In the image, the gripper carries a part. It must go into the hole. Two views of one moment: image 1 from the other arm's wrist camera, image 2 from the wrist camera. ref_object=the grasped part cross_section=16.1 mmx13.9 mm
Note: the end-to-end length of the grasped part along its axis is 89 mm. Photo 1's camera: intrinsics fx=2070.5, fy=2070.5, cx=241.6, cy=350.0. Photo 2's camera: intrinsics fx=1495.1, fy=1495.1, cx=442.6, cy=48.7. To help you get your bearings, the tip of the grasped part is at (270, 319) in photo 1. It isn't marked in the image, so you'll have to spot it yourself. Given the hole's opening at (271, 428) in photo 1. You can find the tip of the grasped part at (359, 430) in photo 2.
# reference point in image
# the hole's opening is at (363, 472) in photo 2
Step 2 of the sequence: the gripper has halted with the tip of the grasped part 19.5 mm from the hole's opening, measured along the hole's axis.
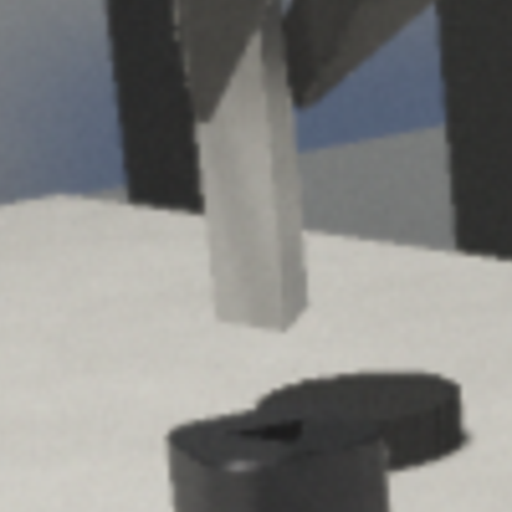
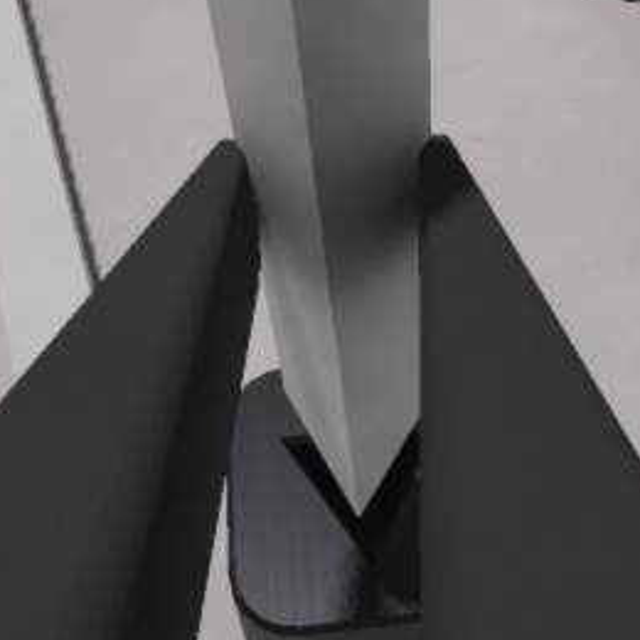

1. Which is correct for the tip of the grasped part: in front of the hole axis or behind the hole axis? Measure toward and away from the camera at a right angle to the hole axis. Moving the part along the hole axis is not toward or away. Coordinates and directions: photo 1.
in front
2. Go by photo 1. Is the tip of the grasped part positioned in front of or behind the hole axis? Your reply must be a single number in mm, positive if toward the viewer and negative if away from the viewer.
4
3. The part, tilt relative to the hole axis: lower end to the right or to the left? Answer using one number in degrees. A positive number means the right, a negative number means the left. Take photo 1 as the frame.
-1
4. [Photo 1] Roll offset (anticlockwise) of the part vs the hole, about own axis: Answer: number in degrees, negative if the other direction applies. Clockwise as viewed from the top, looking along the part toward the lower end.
-5
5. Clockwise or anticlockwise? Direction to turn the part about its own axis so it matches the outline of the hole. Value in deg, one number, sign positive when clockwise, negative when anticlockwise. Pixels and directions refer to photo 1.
-5
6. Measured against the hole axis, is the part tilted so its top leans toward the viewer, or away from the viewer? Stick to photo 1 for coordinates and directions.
toward
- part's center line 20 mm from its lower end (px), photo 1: (259, 199)
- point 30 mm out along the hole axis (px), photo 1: (253, 252)
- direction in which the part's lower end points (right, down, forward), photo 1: [0.09, 0.96, 0.27]
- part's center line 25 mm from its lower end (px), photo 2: (346, 317)
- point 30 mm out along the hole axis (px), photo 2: (350, 342)
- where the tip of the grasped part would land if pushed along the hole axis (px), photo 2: (367, 509)
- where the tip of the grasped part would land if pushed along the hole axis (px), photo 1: (281, 434)
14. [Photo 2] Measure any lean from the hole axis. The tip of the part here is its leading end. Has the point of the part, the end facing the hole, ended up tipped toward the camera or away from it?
Away from it
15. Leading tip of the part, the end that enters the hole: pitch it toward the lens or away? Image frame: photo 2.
Toward the lens
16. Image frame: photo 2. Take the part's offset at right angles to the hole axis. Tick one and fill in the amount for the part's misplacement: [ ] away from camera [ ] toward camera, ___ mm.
Toward camera, 4 mm
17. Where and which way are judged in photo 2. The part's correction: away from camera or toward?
Away from the camera.
